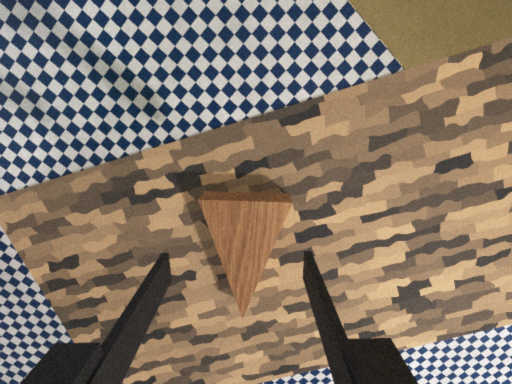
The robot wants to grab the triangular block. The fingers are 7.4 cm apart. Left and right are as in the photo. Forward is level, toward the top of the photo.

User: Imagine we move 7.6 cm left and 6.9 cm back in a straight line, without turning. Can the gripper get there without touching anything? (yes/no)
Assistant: yes
